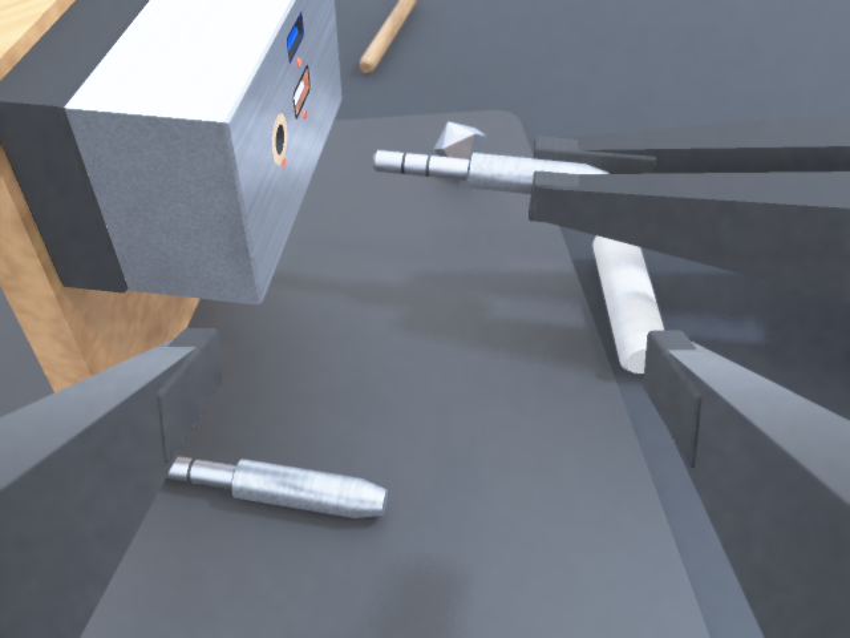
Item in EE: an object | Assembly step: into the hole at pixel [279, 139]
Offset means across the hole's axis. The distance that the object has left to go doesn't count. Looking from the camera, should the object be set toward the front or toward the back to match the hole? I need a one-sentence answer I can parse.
It should be set toward the front.
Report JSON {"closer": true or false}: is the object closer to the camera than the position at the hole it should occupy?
{"closer": false}
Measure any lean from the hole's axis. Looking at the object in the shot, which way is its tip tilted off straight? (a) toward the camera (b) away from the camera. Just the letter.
b
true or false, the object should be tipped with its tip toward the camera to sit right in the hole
true
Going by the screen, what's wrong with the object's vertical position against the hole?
It's low
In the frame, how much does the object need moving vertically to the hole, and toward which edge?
3 mm, toward the top edge
